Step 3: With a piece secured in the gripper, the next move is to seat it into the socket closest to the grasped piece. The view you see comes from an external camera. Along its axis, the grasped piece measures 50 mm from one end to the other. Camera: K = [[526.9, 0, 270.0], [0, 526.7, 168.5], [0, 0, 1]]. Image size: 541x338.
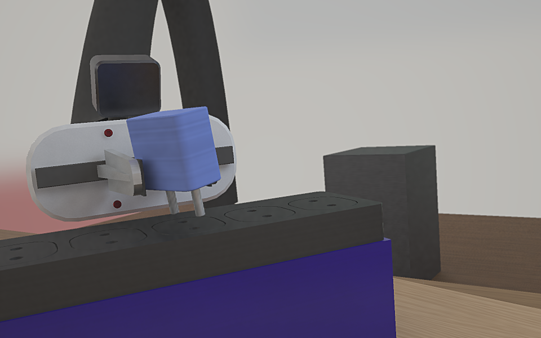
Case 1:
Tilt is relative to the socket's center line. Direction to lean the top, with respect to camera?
Away from the camera.
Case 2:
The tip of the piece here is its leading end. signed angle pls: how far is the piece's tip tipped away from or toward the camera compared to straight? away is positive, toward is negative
+5.0°
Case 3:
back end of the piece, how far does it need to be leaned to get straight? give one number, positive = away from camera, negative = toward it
+5.0°
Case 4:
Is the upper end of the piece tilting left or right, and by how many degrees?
Left, 6.5 degrees
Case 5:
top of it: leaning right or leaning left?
left
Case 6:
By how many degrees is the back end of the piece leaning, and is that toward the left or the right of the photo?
6.5°, toward the left.
